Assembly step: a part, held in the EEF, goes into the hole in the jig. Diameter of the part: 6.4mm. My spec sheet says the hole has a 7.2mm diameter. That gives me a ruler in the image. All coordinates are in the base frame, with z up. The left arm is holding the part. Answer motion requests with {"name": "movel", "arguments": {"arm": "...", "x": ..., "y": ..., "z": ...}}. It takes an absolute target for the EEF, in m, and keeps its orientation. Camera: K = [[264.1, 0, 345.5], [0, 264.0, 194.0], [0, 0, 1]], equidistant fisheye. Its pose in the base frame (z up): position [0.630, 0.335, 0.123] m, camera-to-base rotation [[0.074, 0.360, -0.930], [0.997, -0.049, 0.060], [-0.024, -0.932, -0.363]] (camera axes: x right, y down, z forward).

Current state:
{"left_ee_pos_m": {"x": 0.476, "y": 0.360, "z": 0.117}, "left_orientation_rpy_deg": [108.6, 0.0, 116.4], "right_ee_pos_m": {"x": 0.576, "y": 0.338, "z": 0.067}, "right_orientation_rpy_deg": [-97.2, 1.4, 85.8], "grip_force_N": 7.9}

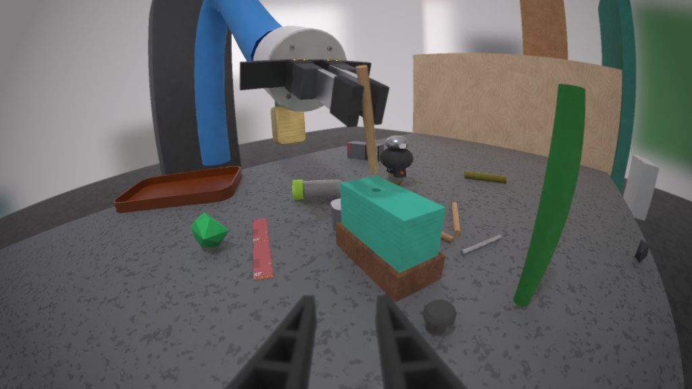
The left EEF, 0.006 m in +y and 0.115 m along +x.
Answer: {"name": "movel", "arguments": {"arm": "left", "x": 0.591, "y": 0.366, "z": 0.117}}
